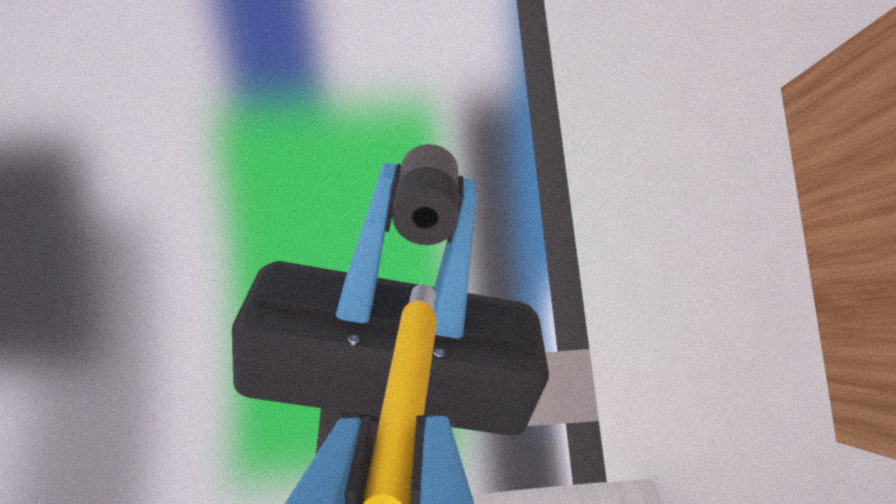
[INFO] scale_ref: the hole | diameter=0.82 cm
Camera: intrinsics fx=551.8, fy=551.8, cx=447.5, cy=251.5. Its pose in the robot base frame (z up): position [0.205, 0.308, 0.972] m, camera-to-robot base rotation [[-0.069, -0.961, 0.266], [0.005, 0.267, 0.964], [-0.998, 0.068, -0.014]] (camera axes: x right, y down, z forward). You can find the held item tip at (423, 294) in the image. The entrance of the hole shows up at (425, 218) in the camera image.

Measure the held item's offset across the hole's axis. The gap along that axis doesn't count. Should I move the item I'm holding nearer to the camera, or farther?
I should move it nearer.
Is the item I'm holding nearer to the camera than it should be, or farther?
It's farther than it should be.
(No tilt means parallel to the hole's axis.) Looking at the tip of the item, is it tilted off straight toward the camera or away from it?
Away
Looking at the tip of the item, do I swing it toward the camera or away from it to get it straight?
Toward
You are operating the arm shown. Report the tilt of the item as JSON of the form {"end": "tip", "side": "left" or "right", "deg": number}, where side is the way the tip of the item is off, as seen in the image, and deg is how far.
{"end": "tip", "side": "right", "deg": 3}
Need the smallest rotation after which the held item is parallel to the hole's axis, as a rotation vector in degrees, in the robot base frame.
[0, -2, -10]
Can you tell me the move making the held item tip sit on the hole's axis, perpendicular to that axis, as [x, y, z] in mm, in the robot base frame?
[6.3, -7.9, 0.1]
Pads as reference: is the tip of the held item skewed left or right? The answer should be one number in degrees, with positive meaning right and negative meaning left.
4
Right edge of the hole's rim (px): (437, 219)
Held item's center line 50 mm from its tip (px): (402, 413)
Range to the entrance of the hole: 18.0 cm
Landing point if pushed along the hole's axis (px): (427, 243)
